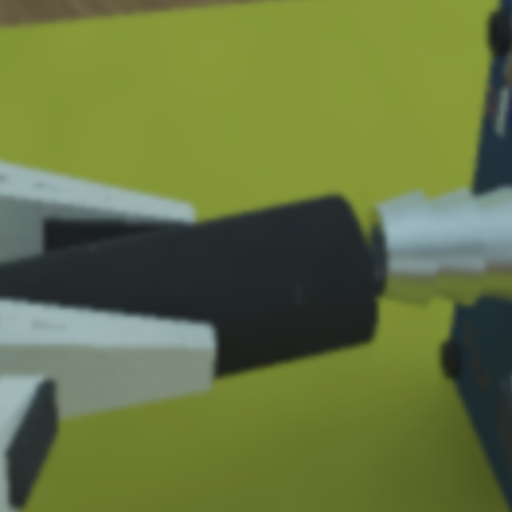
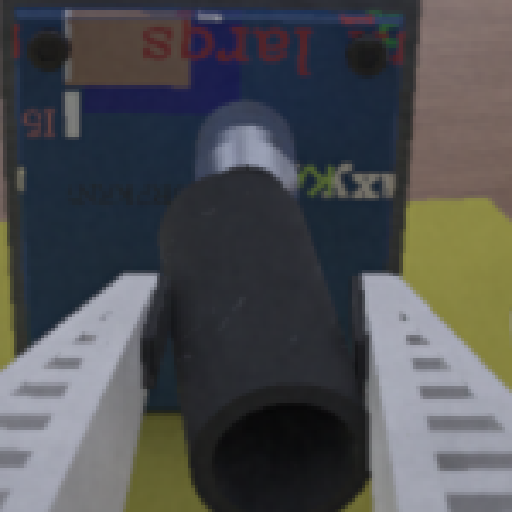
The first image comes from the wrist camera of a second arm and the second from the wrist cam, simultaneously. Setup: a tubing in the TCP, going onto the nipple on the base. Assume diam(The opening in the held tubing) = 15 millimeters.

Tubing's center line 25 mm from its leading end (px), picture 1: (160, 311)
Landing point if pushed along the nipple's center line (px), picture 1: (370, 267)
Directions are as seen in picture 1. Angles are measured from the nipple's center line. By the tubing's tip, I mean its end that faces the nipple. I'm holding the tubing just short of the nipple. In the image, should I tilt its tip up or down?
Down
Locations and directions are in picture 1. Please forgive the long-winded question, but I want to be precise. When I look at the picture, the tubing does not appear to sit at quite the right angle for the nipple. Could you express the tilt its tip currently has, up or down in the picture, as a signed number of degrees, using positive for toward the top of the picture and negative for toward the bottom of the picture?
+9°
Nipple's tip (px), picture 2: (246, 204)
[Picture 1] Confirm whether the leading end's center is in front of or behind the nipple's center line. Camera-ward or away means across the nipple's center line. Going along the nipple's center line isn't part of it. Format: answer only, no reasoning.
Behind
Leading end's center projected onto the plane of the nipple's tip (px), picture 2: (232, 228)
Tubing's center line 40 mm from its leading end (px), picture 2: (273, 416)
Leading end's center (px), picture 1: (353, 268)
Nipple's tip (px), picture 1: (376, 252)
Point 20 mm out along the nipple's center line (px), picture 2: (248, 265)
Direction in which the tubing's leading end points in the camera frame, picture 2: [-0.16, -0.51, 0.85]
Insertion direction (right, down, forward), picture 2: [-0.05, -0.41, 0.91]
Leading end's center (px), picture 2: (232, 235)
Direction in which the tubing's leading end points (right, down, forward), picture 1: [0.95, -0.22, 0.22]
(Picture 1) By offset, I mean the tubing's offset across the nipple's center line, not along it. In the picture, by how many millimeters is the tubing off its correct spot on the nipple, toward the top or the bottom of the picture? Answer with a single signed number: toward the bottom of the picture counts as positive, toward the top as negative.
+2 mm
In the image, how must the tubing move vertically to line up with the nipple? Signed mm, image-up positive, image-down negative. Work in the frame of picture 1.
+2 mm
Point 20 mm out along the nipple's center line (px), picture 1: (216, 261)
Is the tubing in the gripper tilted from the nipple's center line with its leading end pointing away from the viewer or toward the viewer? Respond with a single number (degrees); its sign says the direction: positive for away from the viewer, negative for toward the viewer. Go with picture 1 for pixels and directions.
2
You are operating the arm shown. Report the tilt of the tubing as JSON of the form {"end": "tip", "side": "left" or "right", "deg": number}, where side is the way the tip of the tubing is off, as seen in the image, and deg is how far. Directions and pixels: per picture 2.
{"end": "tip", "side": "left", "deg": 6}
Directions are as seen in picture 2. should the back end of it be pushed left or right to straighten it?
left
